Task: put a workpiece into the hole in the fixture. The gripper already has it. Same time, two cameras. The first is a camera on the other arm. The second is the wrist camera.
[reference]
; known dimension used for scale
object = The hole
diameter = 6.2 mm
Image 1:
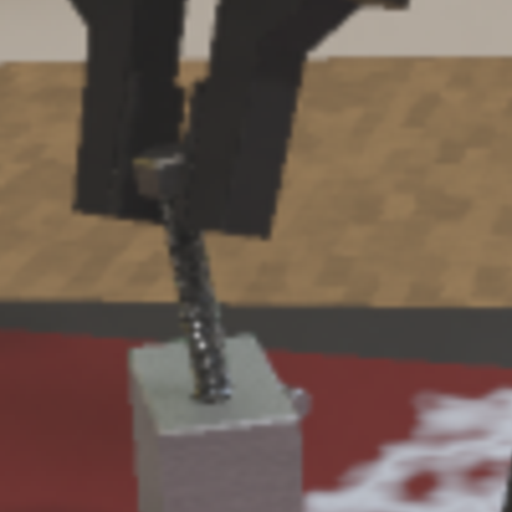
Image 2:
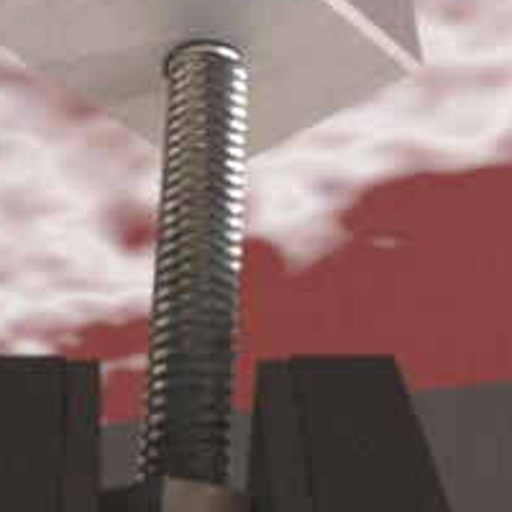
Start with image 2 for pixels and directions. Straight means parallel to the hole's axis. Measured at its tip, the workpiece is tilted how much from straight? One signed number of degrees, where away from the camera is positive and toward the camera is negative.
-4°
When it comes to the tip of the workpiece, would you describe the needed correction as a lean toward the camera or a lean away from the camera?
Away
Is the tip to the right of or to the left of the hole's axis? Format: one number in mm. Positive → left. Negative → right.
-0.4
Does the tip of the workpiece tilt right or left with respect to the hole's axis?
right
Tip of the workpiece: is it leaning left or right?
Right.
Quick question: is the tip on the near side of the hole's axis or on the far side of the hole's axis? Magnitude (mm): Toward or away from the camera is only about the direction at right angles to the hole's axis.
near side, 0.6 mm
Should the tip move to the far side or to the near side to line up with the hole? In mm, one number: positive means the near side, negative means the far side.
-0.6
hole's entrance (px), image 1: (210,396)
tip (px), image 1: (214,392)
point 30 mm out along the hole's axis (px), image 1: (198,208)
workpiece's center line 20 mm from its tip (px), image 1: (191,270)
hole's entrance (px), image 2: (203,67)
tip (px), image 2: (208,66)
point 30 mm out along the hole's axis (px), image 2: (223,436)
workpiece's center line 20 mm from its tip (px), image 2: (194,310)
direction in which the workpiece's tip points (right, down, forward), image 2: [0.09, -0.86, 0.50]
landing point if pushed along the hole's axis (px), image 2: (208,61)
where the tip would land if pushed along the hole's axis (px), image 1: (214,395)
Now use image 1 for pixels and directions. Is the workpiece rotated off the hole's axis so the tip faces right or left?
right
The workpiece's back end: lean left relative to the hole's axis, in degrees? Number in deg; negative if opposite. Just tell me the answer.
+7
